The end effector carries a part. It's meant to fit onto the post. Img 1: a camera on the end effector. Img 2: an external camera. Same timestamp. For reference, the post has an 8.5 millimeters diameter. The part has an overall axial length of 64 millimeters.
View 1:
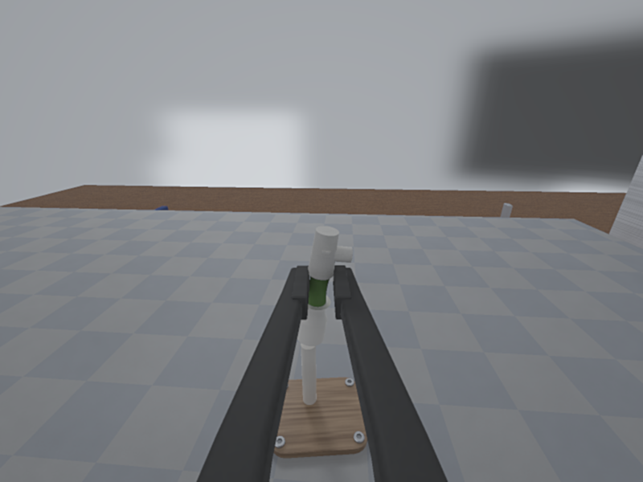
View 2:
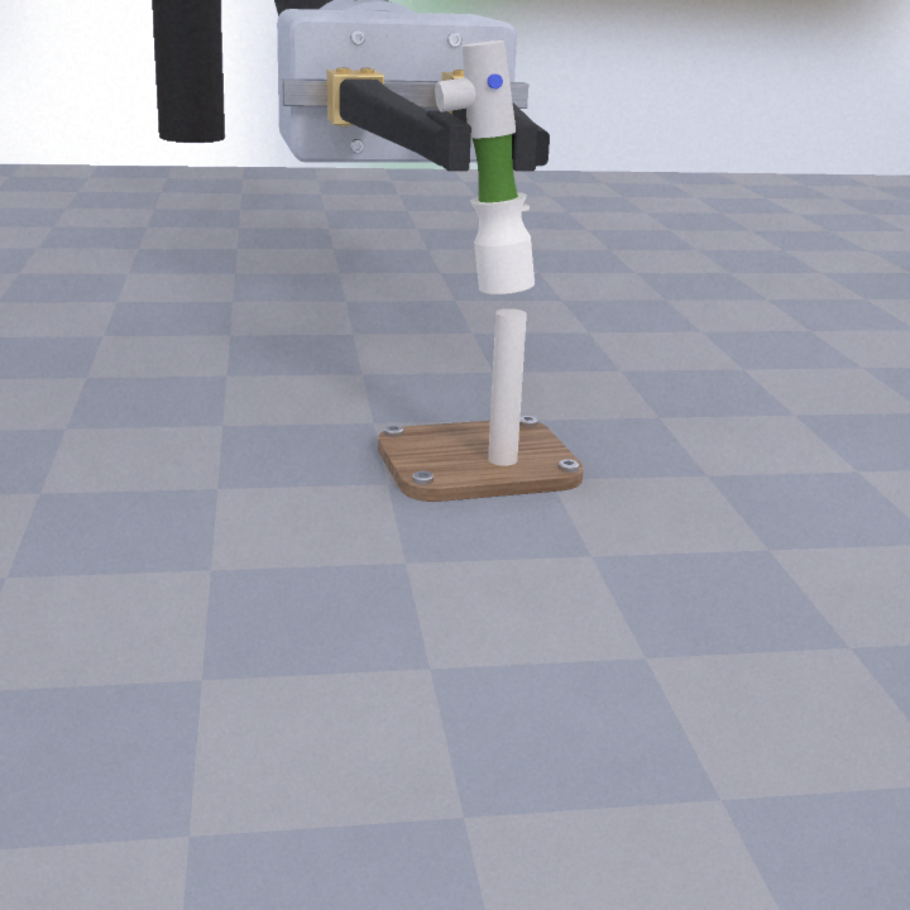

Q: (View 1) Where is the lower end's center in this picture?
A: (310,336)
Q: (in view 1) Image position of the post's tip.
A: (308,344)
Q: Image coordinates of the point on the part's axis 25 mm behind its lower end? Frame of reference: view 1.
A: (316,299)
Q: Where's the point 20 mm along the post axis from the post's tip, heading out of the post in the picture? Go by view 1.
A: (307,315)
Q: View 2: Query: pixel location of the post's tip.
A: (511,313)
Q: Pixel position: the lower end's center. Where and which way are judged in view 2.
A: (506,287)
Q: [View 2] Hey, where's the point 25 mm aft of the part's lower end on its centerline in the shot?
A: (498,196)
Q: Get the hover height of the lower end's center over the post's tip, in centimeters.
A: 0.70 cm
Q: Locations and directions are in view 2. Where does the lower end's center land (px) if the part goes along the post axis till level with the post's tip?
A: (505,311)
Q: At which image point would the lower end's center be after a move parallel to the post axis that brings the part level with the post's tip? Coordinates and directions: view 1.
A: (310,345)
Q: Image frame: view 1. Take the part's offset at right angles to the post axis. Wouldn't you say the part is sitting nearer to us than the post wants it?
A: Yes
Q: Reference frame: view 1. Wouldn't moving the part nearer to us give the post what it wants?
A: No
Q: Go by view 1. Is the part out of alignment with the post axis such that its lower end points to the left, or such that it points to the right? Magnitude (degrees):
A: Left, 8 degrees
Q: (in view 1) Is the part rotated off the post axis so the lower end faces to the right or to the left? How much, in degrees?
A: Left, 8 degrees
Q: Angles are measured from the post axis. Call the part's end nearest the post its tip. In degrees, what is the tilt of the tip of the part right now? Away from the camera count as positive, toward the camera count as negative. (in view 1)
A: +3°
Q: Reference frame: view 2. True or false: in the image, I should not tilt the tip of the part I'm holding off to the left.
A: False
